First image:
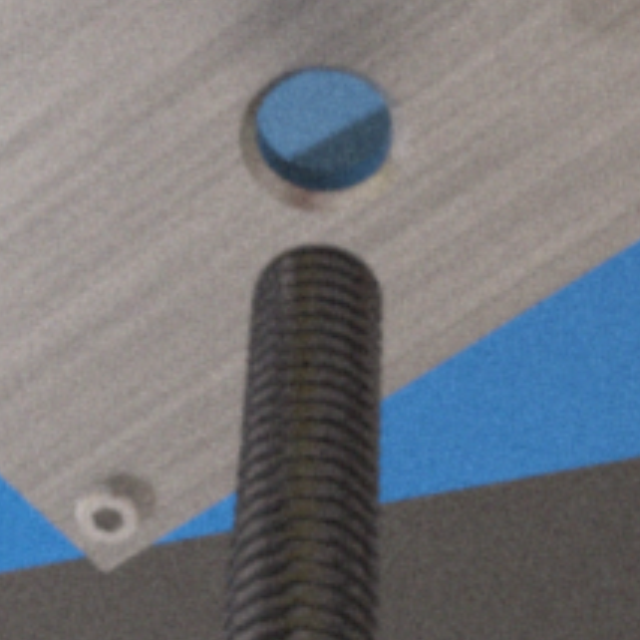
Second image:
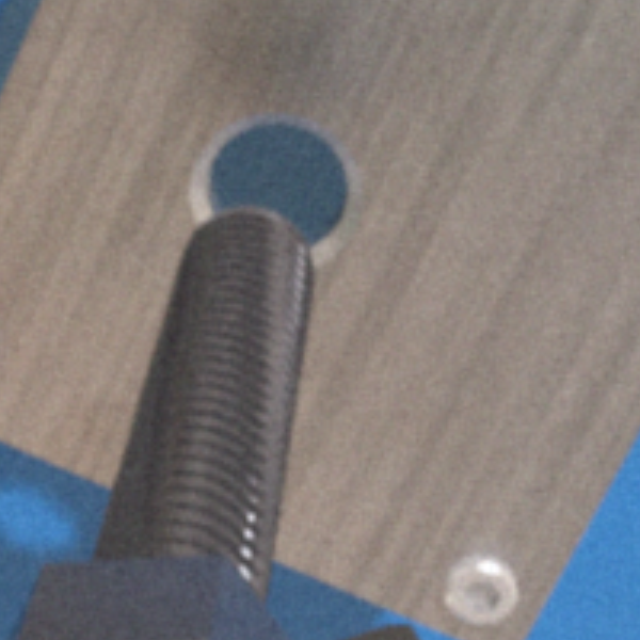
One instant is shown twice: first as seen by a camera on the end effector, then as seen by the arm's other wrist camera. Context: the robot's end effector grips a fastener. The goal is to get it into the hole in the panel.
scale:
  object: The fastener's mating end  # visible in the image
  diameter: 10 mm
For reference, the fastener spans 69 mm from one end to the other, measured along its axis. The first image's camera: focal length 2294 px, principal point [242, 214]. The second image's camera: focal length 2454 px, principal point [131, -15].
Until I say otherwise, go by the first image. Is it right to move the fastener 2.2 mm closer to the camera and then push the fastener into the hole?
Not yet. Swing the fastener's back end 2° closer to the camera, pivoting on its tip. Then make that move, and guide it straight in.

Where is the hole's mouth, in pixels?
[324, 140]

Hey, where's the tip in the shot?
[317, 293]

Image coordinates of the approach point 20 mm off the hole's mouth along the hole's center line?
[317, 273]

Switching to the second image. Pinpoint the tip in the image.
[248, 267]

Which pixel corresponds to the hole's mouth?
[276, 195]

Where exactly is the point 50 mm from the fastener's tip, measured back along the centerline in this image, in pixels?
[173, 607]

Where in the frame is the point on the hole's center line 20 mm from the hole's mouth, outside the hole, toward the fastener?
[262, 295]

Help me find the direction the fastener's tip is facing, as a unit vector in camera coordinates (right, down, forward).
[0.13, -0.25, 0.96]

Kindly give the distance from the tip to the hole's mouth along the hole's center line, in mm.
19.4 mm

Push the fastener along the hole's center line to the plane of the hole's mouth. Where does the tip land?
[264, 171]

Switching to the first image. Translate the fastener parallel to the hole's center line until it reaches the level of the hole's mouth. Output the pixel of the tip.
[323, 163]

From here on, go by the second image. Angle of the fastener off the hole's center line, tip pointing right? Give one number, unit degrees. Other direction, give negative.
1
